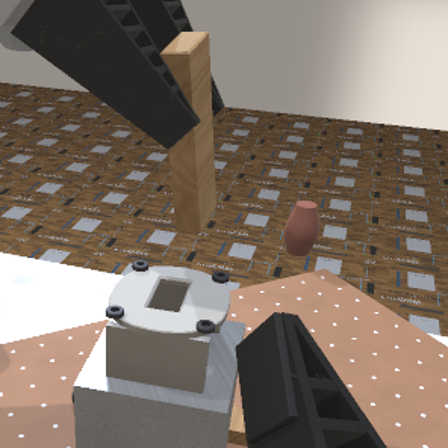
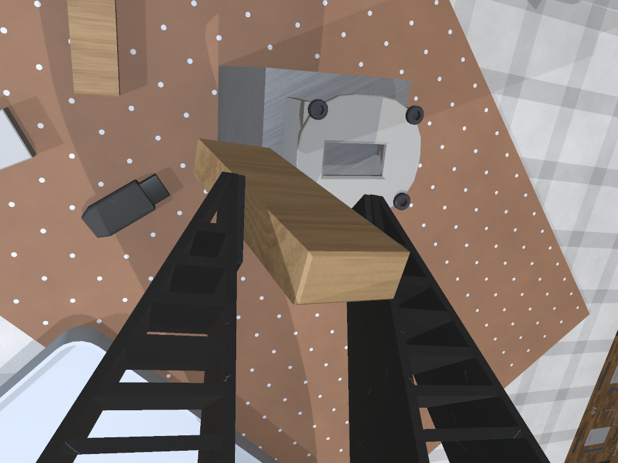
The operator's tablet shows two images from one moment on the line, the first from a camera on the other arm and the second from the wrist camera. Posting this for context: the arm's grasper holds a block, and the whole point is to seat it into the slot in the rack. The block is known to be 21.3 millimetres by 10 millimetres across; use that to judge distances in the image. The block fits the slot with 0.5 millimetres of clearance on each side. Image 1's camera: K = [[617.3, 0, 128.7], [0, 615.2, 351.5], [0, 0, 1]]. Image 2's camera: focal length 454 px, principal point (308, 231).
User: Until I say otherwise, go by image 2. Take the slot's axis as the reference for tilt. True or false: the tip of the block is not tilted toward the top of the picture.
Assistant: False
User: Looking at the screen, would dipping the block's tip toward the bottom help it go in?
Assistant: Yes
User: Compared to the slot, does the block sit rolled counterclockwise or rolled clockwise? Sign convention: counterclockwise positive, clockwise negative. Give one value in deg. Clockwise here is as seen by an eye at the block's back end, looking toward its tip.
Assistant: -8
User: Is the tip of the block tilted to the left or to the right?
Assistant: The tip is tilted to the left.
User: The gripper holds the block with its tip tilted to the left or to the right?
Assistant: The tip is tilted to the left.
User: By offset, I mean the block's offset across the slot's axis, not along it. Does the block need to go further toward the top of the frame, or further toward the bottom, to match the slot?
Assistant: Further toward the bottom
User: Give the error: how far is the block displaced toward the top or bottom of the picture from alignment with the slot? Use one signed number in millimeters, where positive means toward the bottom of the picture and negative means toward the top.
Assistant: -5.0 mm
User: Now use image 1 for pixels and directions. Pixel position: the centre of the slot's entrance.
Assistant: (169, 293)
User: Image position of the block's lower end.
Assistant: (196, 219)
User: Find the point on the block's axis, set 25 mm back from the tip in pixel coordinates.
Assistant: (192, 160)
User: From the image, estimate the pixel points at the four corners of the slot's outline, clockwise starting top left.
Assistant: (160, 276), (190, 280), (178, 311), (146, 306)
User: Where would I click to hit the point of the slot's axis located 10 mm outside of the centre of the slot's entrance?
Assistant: (171, 267)
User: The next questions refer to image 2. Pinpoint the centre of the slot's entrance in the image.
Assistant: (356, 160)
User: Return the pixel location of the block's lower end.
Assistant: (231, 159)
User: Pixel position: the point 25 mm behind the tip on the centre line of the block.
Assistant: (264, 191)
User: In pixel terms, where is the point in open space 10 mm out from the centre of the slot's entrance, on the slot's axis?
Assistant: (369, 166)
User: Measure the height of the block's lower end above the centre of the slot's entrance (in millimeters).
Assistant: 10.2
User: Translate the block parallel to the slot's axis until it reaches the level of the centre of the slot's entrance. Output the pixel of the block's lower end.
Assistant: (226, 153)
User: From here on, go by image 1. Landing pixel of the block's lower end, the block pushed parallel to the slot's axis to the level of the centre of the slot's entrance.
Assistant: (194, 242)
